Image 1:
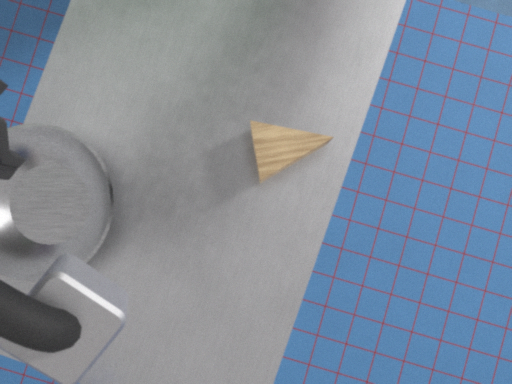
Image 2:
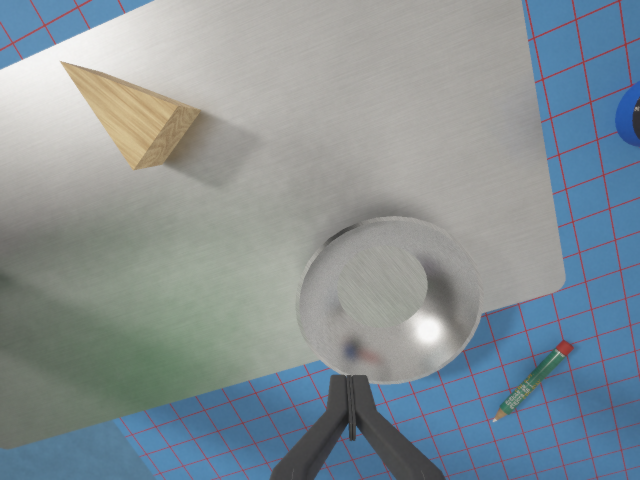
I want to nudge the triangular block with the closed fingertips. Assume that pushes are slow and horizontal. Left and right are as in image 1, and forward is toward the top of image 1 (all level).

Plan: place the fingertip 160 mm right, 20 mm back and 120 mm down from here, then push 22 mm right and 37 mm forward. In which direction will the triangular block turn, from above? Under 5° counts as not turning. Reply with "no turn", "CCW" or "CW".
no turn

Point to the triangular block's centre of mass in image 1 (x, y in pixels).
[280, 149]
